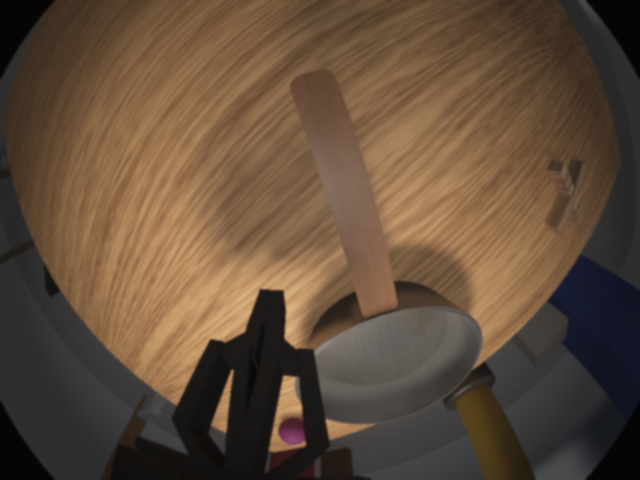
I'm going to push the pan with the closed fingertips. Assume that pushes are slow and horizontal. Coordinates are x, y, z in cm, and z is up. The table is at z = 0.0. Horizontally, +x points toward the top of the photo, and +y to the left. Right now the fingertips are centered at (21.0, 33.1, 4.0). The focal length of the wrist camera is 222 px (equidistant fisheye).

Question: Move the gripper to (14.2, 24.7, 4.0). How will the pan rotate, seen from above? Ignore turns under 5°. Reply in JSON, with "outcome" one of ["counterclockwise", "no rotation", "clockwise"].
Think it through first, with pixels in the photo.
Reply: The push goes from (273, 300) to (389, 366).
In the photo, it goes mostly right.
The center of mass is at (385, 350). Projected to the push's height, it's at (391, 369).
The push's line passes through the center of mass.
Pushing right, through the center of mass, slides it with almost no turn.
Answer: {"outcome": "no rotation"}

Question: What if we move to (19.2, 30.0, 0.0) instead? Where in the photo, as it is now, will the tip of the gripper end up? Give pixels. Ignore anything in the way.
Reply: (323, 290)

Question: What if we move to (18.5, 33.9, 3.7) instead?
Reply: (266, 326)
